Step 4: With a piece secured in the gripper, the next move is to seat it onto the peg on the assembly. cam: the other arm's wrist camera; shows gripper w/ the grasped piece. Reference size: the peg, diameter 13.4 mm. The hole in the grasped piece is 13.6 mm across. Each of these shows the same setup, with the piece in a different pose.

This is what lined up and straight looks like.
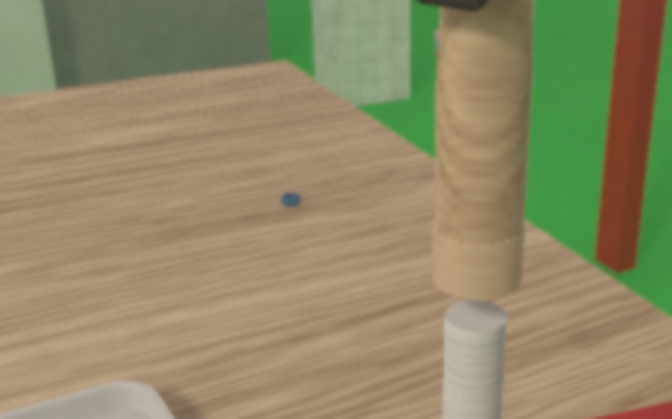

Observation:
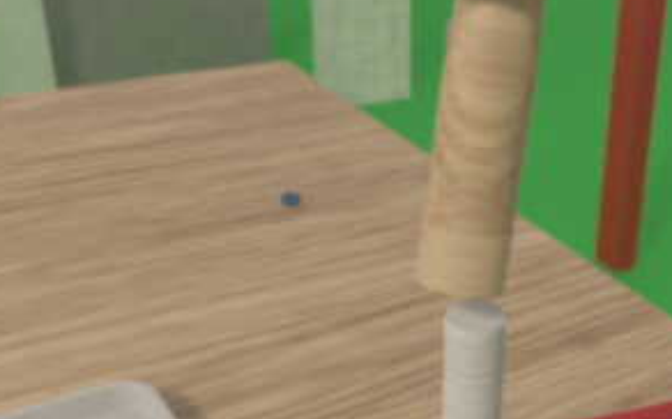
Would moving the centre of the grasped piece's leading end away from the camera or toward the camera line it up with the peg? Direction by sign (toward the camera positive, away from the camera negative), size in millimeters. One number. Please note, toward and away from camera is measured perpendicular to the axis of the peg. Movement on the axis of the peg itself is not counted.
-3.1
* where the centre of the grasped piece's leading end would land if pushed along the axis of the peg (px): [458, 322]
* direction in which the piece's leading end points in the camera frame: [-0.15, 0.95, 0.27]

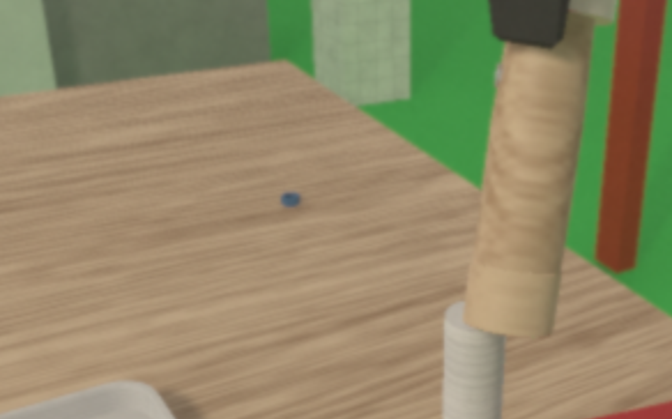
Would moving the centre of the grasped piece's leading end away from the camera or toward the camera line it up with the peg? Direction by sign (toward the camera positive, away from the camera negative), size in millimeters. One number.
-9.7
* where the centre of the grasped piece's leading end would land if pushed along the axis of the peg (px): [506, 340]
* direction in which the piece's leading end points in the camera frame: [-0.14, 0.98, 0.13]

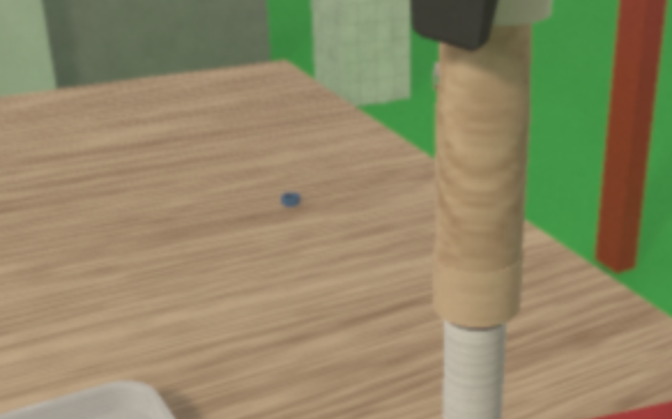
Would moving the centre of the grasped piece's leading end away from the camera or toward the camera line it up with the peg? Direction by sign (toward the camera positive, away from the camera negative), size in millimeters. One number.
0.0
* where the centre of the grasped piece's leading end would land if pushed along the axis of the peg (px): [476, 315]
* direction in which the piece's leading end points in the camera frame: [-0.05, 0.88, 0.47]

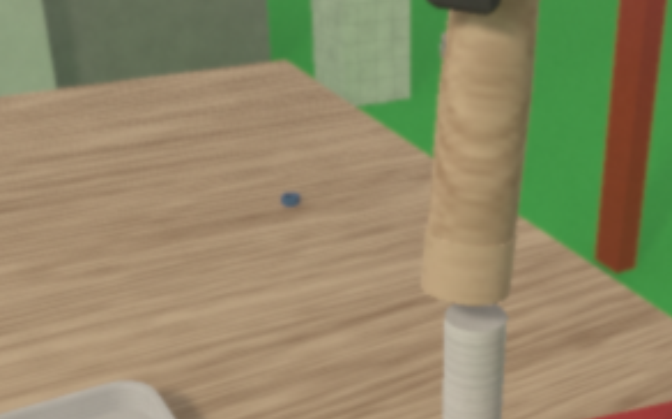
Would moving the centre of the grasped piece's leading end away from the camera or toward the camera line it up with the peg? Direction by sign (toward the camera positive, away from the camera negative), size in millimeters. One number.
-1.0
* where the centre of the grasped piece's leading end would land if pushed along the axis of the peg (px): [464, 317]
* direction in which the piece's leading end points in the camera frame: [-0.11, 0.94, 0.32]

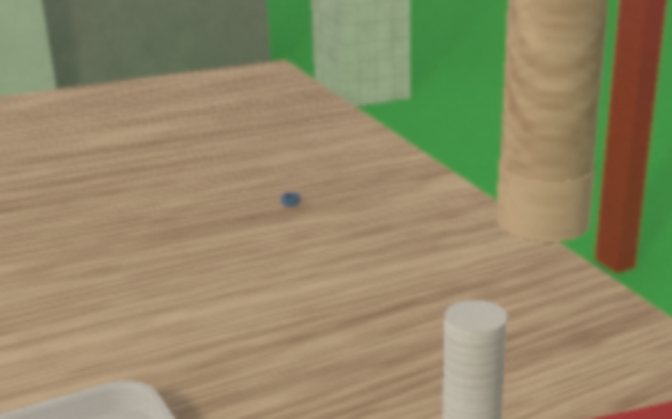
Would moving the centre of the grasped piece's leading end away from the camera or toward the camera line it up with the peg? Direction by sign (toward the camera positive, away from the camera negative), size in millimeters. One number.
-0.9
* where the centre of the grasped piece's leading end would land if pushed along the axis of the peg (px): [536, 320]
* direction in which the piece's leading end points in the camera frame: [-0.05, 0.88, 0.47]

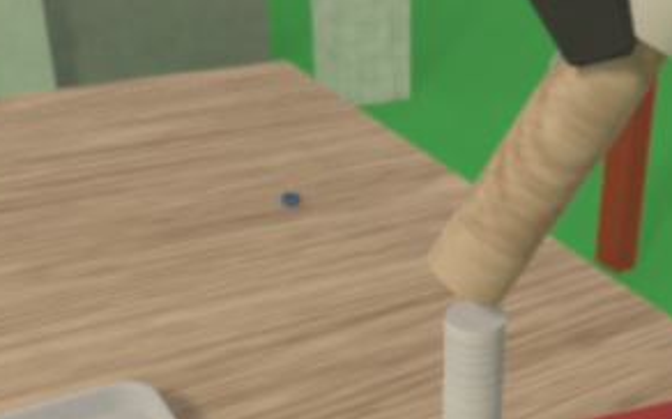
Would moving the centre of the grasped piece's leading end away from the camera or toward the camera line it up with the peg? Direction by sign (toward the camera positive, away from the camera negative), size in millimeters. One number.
1.1
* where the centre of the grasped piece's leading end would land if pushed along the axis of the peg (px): [464, 312]
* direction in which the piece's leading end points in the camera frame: [-0.53, 0.75, 0.39]

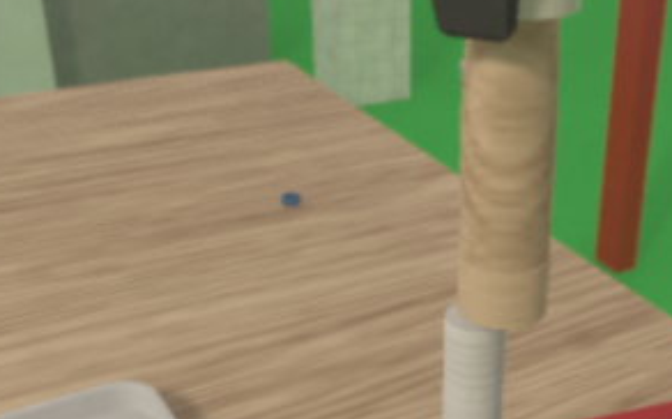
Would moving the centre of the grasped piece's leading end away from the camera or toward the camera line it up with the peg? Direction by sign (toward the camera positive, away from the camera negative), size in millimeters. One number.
-4.3
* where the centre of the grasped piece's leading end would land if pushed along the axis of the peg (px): [501, 326]
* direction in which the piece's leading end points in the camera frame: [-0.04, 0.89, 0.46]
